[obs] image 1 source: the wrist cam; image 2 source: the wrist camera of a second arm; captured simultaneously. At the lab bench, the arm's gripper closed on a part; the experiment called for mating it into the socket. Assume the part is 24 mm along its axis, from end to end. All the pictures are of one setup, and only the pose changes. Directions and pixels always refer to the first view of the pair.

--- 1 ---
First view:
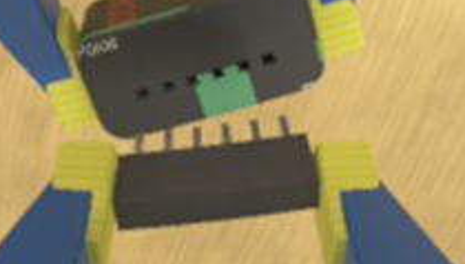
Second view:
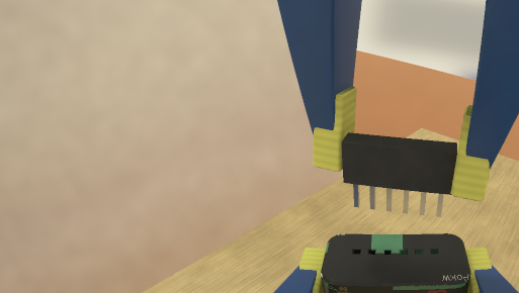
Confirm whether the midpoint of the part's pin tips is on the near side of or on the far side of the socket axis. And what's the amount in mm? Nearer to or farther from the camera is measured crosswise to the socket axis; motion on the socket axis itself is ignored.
Far side, 2 mm
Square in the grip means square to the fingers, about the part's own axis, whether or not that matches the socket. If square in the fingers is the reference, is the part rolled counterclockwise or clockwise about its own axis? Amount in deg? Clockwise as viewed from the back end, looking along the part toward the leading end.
Counterclockwise, 7°
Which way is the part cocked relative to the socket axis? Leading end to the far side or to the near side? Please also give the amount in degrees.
Far side, 1°
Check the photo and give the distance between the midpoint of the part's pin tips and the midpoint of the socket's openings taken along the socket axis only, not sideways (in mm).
15 mm

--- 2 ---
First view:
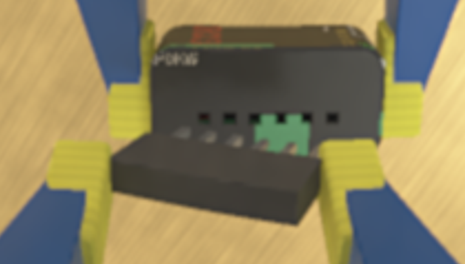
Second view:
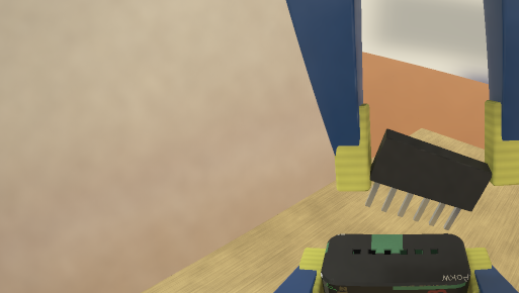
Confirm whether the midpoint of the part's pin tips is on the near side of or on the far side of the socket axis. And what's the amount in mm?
Near side, 2 mm
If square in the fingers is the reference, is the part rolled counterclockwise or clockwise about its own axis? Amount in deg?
0°
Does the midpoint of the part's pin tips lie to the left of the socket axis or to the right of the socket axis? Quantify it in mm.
Left, 3 mm
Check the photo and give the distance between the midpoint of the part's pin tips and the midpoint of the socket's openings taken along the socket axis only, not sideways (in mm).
15 mm

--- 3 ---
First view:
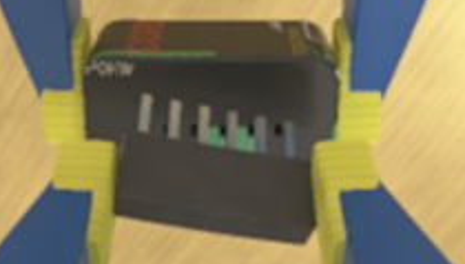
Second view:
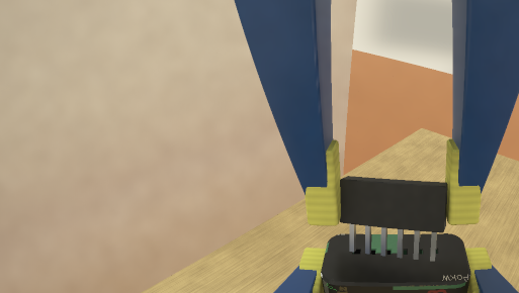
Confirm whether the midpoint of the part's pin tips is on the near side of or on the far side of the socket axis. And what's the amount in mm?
Near side, 6 mm
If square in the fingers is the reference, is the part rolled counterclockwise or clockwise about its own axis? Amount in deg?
Clockwise, 14°
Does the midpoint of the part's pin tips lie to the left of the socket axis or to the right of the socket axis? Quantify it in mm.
Right, 1 mm
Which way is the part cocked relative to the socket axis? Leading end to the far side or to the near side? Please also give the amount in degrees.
Near side, 21°
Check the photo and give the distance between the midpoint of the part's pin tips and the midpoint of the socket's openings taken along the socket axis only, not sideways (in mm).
4 mm
